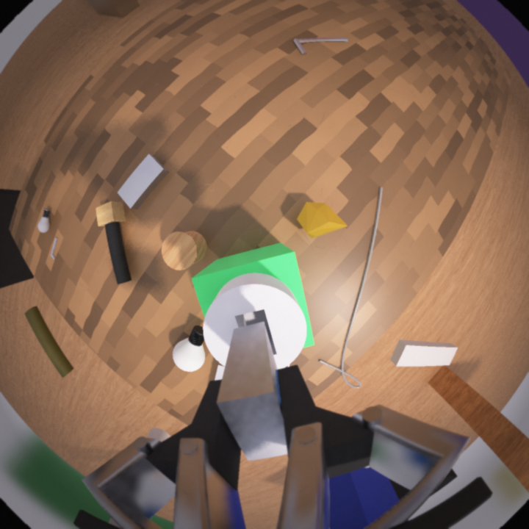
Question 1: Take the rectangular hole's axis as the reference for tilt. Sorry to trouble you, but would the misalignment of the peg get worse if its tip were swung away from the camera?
Yes
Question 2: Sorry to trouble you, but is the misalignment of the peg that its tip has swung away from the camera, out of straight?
Yes
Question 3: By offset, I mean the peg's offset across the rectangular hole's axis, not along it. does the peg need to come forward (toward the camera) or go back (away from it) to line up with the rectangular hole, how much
forward, 2 mm
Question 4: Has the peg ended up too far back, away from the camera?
Yes
